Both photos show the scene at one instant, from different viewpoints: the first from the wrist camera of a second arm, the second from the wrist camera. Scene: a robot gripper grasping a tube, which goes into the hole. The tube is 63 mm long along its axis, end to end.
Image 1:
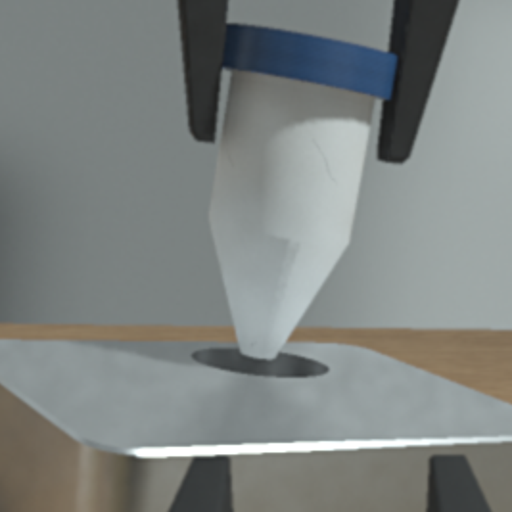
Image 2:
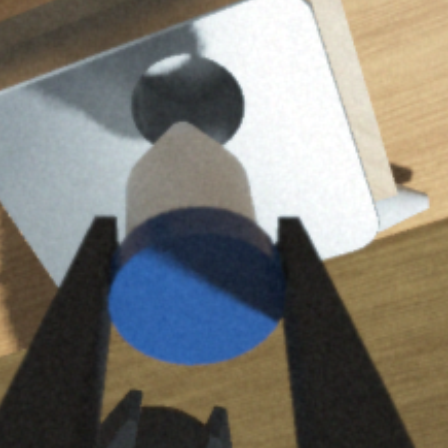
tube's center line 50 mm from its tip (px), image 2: (194,260)
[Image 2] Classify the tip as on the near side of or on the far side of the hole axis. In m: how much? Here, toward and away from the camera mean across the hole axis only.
far side, 0.006 m
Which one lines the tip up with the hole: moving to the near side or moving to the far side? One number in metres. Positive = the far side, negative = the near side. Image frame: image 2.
-0.006
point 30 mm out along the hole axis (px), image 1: (275,218)
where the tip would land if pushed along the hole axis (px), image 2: (182,128)
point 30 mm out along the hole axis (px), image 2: (186,174)
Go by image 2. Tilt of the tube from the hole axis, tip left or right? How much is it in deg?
left, 3.8°
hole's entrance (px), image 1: (260,362)
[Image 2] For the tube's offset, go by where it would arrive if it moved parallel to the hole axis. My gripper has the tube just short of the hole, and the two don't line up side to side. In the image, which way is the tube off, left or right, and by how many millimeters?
Left, 1 mm
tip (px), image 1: (257,354)
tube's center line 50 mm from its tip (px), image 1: (299,106)
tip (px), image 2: (182,133)
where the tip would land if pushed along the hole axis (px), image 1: (256,367)
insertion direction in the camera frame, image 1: [-0.11, 0.96, 0.25]
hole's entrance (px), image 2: (188,107)
